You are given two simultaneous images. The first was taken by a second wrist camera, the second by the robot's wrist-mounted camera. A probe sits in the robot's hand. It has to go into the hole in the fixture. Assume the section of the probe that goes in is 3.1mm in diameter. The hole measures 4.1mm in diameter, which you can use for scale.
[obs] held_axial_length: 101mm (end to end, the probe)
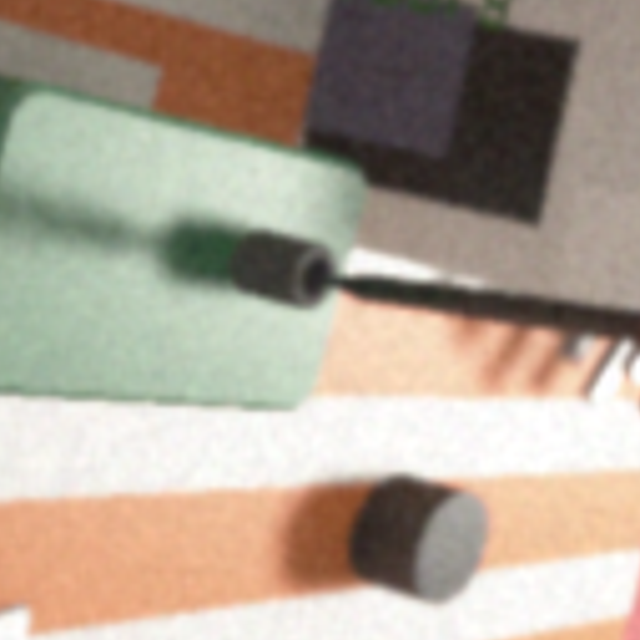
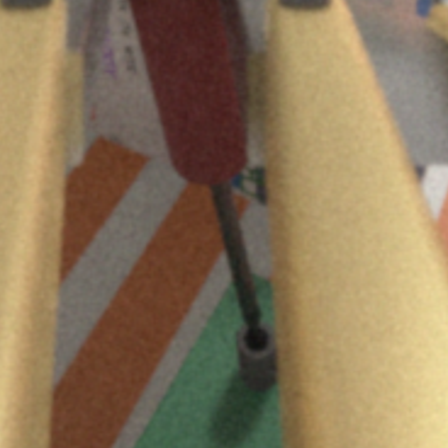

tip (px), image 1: (324, 281)
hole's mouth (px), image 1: (315, 277)
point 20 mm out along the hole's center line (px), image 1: (491, 323)
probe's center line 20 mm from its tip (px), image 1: (498, 307)
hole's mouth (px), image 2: (256, 339)
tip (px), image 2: (256, 335)
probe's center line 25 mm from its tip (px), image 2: (229, 223)
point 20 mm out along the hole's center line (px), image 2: (248, 250)
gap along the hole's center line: 0.1 cm
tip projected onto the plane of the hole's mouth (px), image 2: (256, 340)
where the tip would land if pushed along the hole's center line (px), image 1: (314, 278)

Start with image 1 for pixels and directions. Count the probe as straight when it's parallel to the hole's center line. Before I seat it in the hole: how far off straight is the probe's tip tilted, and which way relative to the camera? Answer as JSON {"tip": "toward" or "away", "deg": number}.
{"tip": "away", "deg": 3}

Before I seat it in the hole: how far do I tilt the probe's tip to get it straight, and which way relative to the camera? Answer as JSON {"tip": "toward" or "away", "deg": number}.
{"tip": "toward", "deg": 3}

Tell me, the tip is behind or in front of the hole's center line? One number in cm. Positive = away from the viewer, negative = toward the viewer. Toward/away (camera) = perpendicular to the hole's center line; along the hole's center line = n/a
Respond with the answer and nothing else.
0.0

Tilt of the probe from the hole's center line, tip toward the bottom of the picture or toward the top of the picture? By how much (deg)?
5° down

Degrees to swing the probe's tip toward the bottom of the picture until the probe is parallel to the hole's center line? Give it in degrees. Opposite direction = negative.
-5
